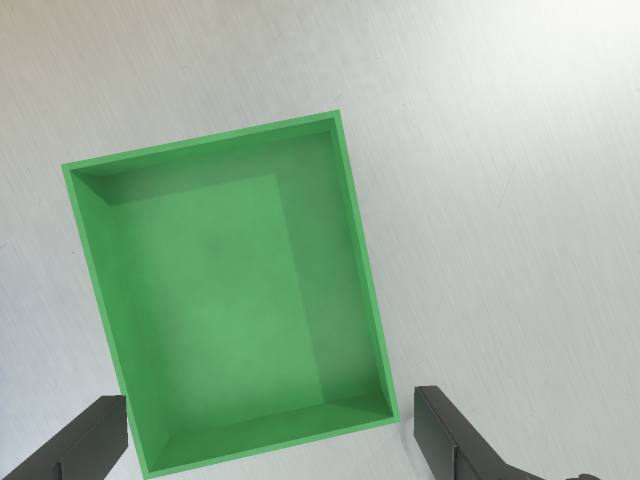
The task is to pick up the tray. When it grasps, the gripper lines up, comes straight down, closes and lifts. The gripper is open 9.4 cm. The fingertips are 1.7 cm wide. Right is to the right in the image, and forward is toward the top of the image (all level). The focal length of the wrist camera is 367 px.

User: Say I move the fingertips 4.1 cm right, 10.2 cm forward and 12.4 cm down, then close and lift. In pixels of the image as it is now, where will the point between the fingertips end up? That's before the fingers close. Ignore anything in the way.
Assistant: (350, 158)

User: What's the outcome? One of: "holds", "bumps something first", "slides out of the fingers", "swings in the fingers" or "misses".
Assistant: holds

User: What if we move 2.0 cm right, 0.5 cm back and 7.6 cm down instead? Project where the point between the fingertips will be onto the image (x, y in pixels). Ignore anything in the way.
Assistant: (321, 345)

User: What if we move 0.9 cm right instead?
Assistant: (299, 415)

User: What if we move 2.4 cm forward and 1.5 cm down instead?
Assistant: (275, 330)

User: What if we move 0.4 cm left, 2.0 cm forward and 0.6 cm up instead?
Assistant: (257, 365)

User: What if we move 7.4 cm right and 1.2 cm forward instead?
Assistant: (492, 376)

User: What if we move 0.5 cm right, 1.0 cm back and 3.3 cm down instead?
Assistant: (292, 394)
